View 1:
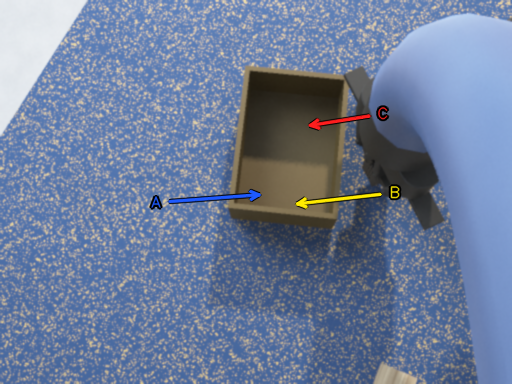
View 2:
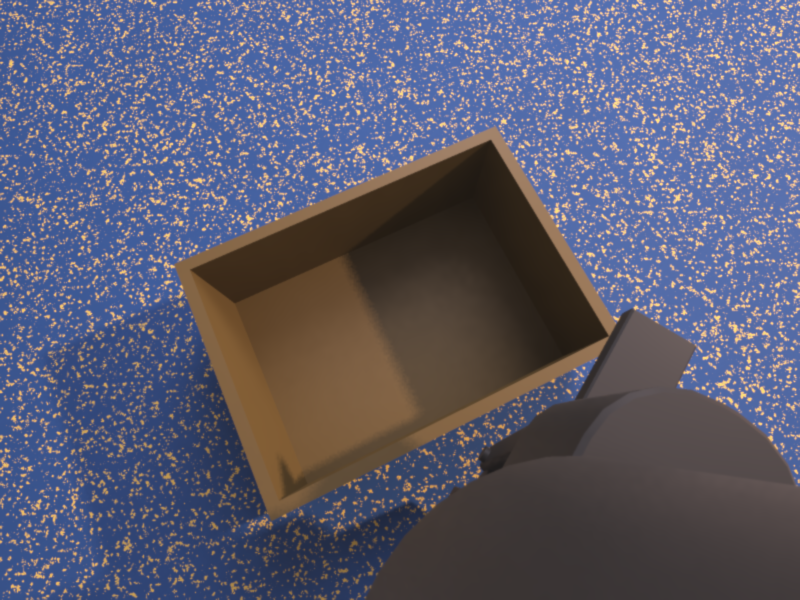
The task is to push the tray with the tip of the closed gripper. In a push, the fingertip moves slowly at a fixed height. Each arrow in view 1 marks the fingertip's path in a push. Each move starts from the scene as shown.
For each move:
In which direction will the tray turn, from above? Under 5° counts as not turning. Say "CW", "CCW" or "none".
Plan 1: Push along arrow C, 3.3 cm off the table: CCW
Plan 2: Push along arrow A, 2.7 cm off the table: CCW
